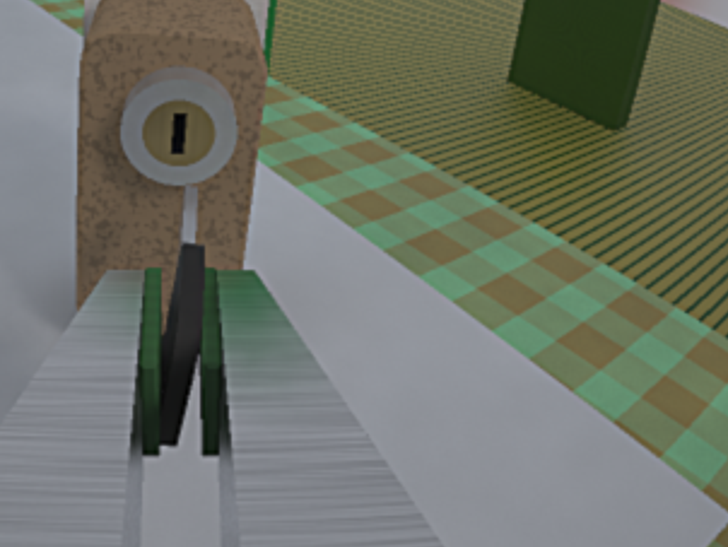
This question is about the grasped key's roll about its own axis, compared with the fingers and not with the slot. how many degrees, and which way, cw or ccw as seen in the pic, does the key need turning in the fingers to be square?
9° ccw
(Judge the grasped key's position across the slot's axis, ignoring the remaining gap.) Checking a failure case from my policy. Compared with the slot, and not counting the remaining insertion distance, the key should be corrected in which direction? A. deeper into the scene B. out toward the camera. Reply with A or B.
B
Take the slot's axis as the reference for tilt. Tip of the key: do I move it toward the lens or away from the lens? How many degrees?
Away from the lens, 4°
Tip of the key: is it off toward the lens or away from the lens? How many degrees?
Toward the lens, 4°
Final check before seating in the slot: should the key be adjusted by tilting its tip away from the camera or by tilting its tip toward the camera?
It should be adjusted by tilting its tip 4° away from the camera.
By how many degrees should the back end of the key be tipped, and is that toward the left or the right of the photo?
2°, toward the right.
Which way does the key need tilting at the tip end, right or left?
Left
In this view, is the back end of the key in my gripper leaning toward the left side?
Yes
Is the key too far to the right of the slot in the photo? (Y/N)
Y
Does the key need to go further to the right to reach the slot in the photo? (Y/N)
N
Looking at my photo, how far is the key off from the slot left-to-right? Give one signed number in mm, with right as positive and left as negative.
+1.9 mm
